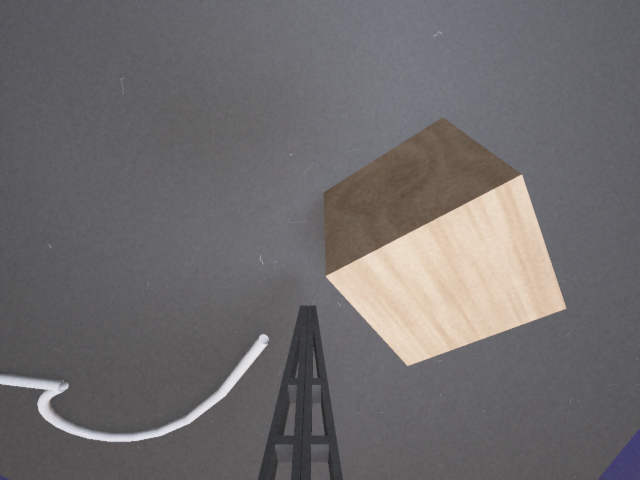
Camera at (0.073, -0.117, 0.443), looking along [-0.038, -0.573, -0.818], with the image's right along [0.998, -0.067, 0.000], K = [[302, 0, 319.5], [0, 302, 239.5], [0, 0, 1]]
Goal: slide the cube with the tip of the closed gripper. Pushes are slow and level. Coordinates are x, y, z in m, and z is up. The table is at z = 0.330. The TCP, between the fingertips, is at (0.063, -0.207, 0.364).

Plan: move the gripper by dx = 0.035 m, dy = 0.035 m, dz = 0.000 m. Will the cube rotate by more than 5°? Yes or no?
Yes

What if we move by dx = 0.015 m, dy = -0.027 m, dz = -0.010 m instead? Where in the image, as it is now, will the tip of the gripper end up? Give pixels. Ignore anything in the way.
(346, 335)

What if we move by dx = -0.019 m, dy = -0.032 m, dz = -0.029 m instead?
(278, 314)

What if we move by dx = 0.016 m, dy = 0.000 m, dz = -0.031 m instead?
(343, 261)

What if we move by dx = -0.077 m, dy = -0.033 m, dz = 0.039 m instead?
(96, 473)

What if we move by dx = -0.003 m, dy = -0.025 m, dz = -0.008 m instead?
(307, 338)

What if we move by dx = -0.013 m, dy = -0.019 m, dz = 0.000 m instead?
(281, 345)
